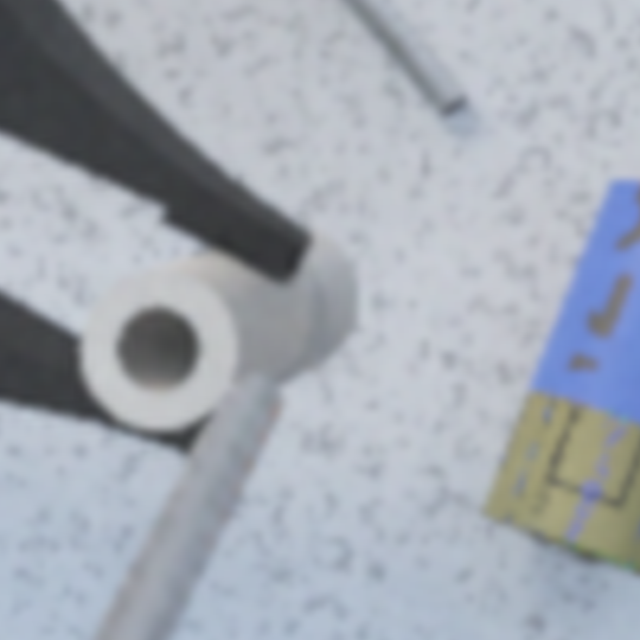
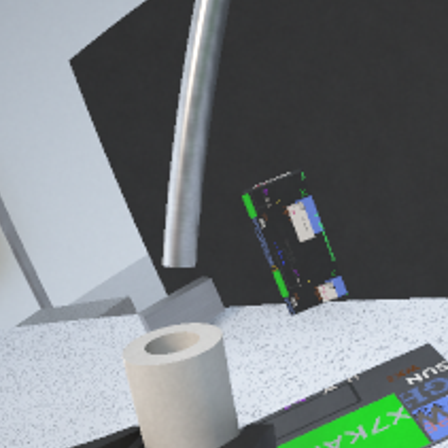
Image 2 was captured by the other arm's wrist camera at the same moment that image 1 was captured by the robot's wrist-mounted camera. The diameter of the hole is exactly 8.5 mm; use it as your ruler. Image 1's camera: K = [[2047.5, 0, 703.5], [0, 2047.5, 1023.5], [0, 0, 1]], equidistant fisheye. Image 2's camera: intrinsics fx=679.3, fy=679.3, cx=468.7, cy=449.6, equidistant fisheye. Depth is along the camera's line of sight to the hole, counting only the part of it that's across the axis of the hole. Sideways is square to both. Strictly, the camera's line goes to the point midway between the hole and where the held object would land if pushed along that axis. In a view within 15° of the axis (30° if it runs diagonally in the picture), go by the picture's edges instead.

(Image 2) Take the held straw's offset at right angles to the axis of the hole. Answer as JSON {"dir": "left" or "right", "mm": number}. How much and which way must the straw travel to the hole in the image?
{"dir": "left", "mm": 3.2}
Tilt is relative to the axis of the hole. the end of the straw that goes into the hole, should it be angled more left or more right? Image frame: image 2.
right
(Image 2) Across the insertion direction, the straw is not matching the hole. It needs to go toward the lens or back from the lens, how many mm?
Toward the lens, 11.9 mm.
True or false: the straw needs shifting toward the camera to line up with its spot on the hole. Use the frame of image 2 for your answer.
True
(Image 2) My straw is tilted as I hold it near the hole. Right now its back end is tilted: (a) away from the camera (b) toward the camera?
a
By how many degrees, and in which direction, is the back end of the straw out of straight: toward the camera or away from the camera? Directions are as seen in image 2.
4°, away from the camera
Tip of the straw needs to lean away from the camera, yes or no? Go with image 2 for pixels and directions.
Yes
